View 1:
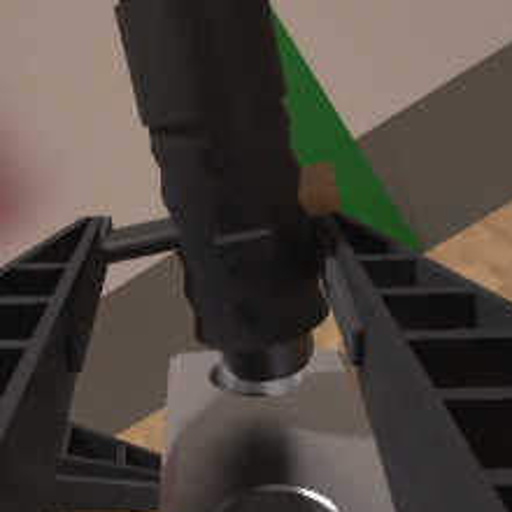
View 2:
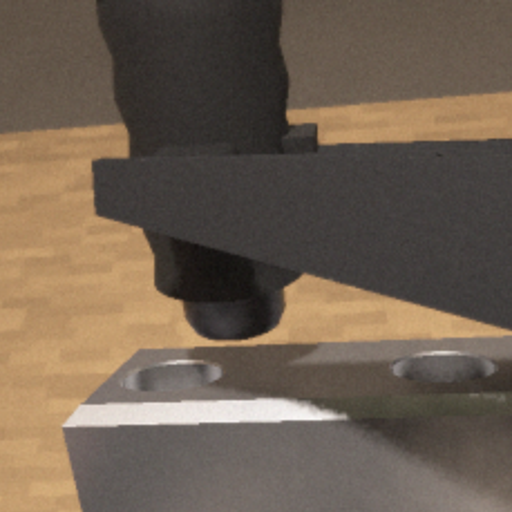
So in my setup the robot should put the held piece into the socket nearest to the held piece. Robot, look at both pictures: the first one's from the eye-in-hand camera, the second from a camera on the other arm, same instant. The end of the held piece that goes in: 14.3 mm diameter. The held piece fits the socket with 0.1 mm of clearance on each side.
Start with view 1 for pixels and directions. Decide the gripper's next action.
Swing the held piece's tail end 11.0 deg to the right, pivoting on its tip. Shift the held piece 2.6 mm to the left and 9.7 mm away from the viewer. Then guide it straight in.
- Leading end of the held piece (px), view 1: (270, 362)
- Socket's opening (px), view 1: (254, 374)
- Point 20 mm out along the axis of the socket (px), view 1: (252, 260)
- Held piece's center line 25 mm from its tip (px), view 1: (236, 206)
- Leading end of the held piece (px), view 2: (237, 322)
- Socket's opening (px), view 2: (173, 374)
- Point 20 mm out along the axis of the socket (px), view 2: (150, 227)
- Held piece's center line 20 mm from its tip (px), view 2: (214, 170)
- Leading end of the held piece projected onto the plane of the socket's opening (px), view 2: (242, 368)
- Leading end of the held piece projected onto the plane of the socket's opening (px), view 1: (270, 403)
